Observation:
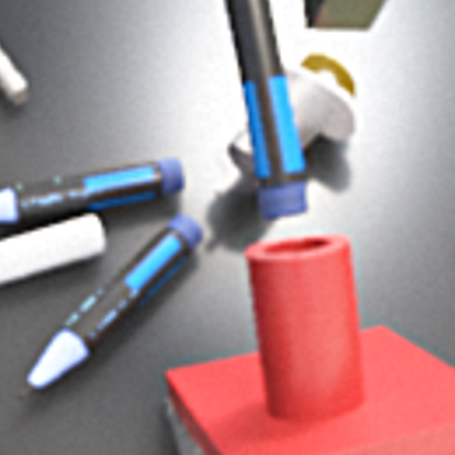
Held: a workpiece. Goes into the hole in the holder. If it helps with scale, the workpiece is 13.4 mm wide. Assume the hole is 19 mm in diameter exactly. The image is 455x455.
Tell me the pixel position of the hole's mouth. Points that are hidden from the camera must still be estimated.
(297, 246)
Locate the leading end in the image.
(286, 216)
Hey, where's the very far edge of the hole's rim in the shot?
(296, 239)
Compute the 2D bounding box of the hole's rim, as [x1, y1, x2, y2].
[263, 238, 331, 254]
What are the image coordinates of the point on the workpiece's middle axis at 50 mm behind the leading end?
(254, 35)
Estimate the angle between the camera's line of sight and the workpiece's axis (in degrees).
85°
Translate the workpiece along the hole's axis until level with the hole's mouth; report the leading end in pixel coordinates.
(290, 246)
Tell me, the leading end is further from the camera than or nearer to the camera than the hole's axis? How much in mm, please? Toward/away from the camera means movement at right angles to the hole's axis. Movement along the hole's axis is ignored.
Can't tell exactly from this view: probably between 11 mm nearer and 9 mm further. A closer look or another angle would help.
